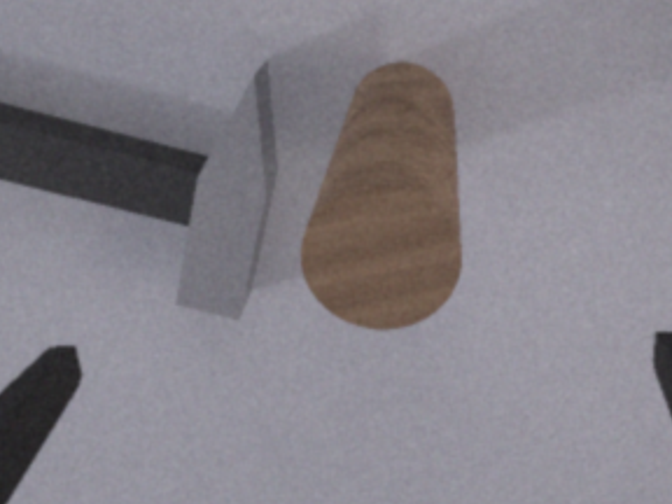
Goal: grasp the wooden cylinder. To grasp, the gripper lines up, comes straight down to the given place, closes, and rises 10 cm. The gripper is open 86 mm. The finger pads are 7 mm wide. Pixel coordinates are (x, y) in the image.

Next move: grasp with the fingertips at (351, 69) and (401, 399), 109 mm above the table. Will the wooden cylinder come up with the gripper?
Yes
